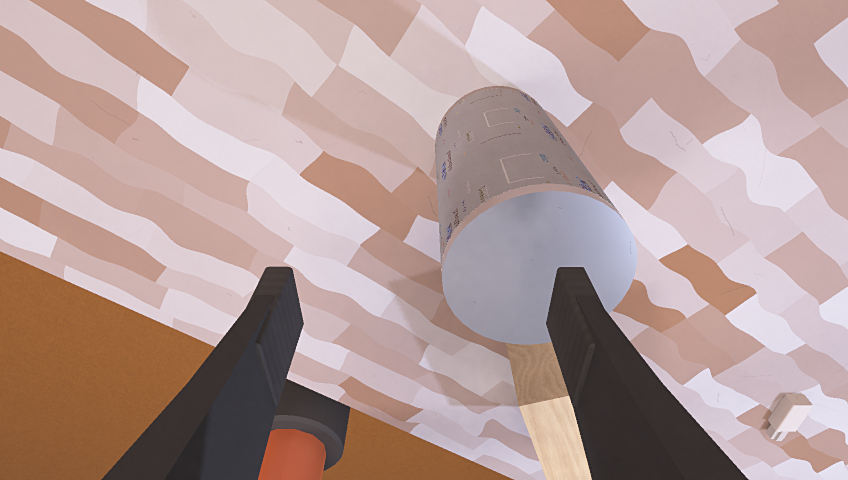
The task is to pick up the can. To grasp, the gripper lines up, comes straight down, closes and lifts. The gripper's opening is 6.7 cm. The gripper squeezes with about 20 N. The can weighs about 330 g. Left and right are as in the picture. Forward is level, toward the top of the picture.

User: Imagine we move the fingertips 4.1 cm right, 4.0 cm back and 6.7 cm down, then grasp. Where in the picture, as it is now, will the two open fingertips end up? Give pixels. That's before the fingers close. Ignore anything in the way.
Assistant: (441, 265) and (593, 265)

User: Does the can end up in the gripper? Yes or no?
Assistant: Yes

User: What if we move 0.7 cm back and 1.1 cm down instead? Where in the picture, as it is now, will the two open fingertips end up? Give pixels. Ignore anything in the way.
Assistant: (311, 289) and (538, 289)

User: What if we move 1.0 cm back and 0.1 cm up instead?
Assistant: (304, 325) and (545, 325)
